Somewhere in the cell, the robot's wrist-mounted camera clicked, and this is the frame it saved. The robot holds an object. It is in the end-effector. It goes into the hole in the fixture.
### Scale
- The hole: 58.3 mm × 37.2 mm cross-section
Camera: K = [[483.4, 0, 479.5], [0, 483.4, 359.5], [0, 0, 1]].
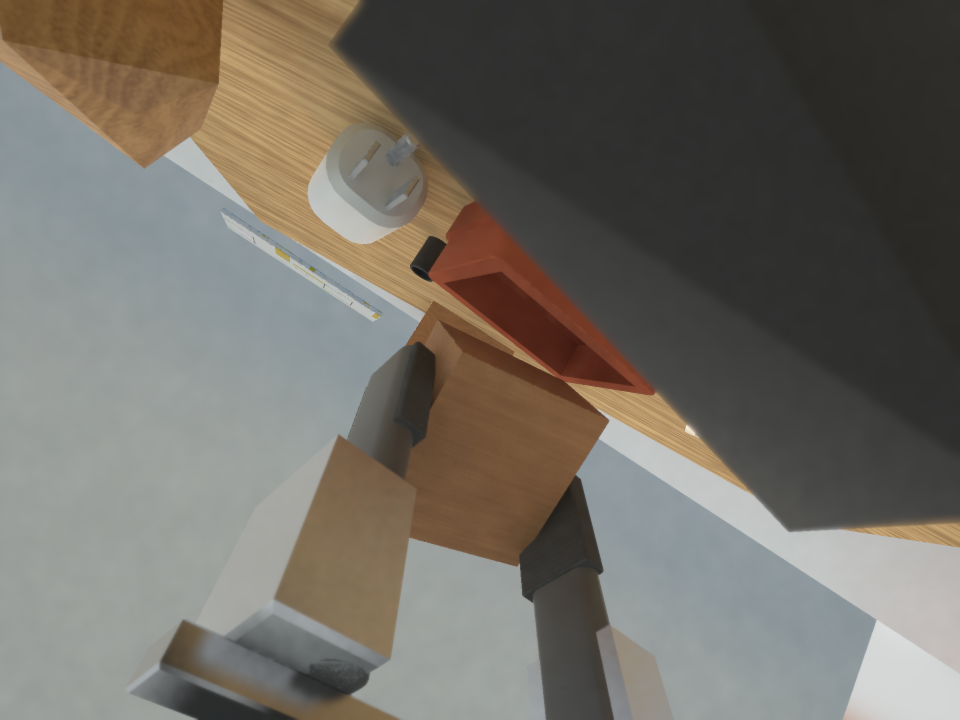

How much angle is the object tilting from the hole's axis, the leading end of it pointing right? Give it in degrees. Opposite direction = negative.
1
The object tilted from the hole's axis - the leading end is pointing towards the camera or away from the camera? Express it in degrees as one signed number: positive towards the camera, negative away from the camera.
22
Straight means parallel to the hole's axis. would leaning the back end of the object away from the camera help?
no
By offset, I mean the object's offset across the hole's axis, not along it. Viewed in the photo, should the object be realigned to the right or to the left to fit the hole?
Left
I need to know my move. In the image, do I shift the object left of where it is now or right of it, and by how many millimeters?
Left of it, 1.4 mm
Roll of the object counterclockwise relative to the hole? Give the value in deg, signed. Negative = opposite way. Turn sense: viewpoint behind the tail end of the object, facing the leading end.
2
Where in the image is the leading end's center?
(521, 368)
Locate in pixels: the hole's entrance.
(536, 333)
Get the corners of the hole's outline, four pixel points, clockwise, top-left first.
(443, 282), (501, 271), (635, 386), (561, 375)
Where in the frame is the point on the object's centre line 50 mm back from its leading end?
(446, 498)
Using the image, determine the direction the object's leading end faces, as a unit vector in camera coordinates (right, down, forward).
[0.48, -0.86, -0.17]
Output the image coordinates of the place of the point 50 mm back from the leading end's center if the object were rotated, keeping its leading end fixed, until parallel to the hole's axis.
(439, 514)
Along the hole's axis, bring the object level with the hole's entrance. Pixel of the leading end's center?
(540, 335)
